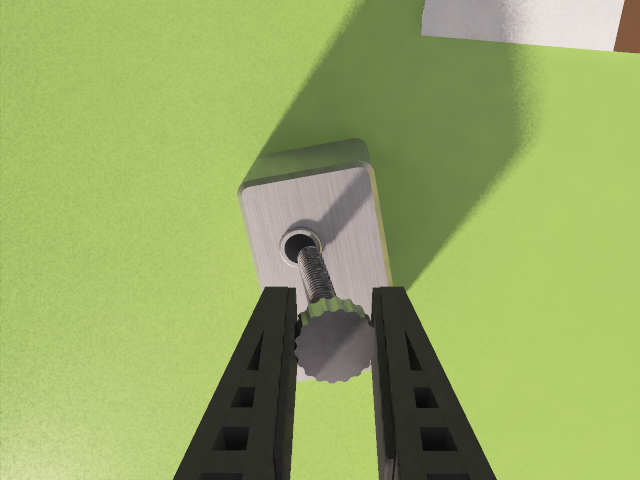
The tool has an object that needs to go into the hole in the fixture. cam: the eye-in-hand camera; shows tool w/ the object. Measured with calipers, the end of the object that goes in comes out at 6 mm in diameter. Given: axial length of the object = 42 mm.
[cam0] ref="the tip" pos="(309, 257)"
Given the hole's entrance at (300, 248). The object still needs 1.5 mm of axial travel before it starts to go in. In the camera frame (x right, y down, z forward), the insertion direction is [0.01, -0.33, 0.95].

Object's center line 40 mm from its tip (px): (334, 341)
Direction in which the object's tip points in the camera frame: [-0.13, -0.33, 0.93]
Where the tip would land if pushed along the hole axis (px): (309, 255)
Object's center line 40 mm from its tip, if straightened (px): (300, 340)

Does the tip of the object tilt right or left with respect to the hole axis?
Left

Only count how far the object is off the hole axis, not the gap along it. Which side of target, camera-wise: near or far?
Far.
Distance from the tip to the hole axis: 3 mm
